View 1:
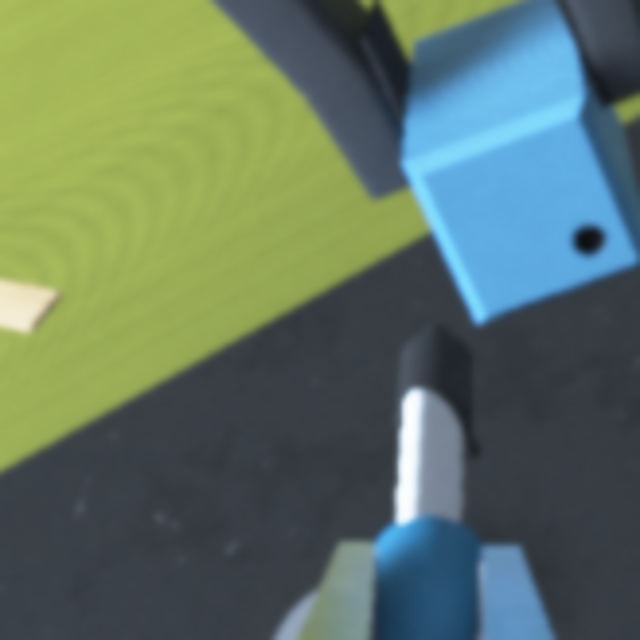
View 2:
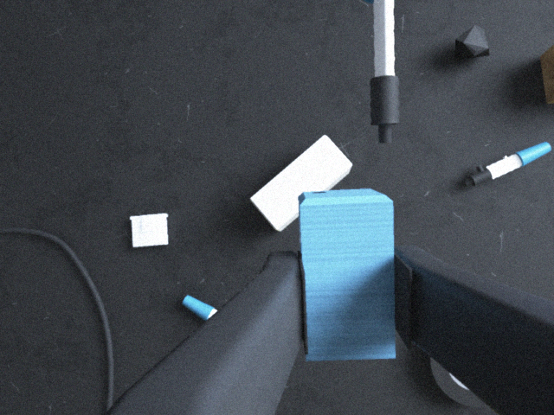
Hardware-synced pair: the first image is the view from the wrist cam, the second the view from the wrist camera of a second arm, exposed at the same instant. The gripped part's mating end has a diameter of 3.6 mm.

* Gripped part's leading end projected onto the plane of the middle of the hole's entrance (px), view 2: (385, 190)
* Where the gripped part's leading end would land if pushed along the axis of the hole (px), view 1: (439, 280)
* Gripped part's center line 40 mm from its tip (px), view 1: (429, 572)
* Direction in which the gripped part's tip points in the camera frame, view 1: [-0.02, -0.37, 0.93]
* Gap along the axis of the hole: 13.1 mm

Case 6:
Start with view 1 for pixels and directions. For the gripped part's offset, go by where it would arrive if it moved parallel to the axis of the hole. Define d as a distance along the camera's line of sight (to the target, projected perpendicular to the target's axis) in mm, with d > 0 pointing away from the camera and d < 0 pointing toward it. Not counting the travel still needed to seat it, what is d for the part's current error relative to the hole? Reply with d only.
4.3

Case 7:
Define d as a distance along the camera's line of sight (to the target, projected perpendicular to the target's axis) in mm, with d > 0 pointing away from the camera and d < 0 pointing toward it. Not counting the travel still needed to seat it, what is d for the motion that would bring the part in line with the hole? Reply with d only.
-4.3
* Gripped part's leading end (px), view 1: (437, 337)
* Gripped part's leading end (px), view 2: (385, 142)
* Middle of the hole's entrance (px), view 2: (319, 192)
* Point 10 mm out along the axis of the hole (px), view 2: (317, 157)
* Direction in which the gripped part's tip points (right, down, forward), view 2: [0.04, 0.99, 0.12]
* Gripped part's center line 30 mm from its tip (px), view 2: (383, 30)
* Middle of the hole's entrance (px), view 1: (589, 240)
